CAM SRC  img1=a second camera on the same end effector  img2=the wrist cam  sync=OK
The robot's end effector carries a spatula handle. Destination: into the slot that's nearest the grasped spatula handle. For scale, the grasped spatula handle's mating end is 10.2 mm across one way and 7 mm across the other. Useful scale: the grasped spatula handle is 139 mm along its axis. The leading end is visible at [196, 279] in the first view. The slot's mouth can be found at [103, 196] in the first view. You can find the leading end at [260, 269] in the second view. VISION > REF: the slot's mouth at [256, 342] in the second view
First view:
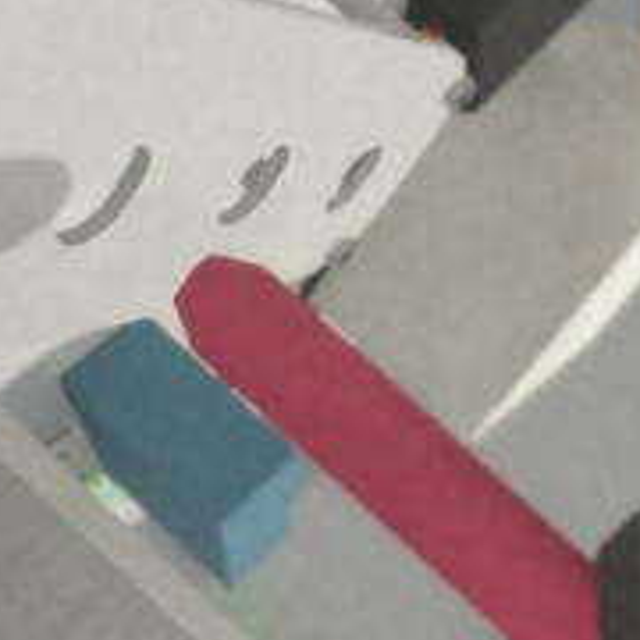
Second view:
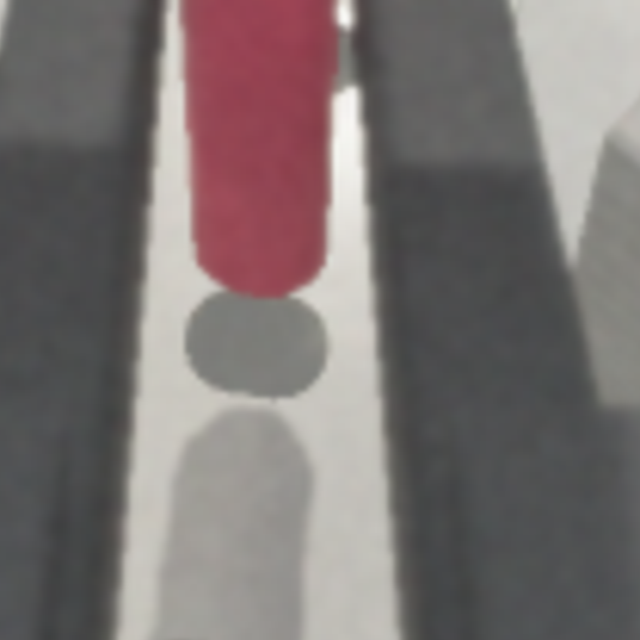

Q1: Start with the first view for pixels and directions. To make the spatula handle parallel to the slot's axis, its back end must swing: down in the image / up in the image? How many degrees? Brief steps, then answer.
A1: Leading end at [196, 279]
30 mm back along its center line: [449, 508]
If it were straight, that would be at [449, 508]
The difference has a component of 0.0 px up in the image
At about 11.78 px/mm, that's 0.0 / 11.78 = 0.0 mm
Its back end leans asin(0.0 / 30) = 0° that way
So: 0°
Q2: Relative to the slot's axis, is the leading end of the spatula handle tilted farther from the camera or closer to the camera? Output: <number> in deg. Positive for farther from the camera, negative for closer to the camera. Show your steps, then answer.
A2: If it were straight, the spatula handle would be seen about 70° from end-on
It's seen about 70° from end-on
Its back end leans 70 - 70 = 0°
So: 0
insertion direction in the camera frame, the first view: [-0.75, -0.66, 0.06]
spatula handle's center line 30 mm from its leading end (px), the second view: [259, 50]
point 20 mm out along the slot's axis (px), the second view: [255, 218]
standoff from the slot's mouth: 10.9 mm
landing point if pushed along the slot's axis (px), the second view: [260, 334]
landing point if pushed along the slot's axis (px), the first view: [107, 198]
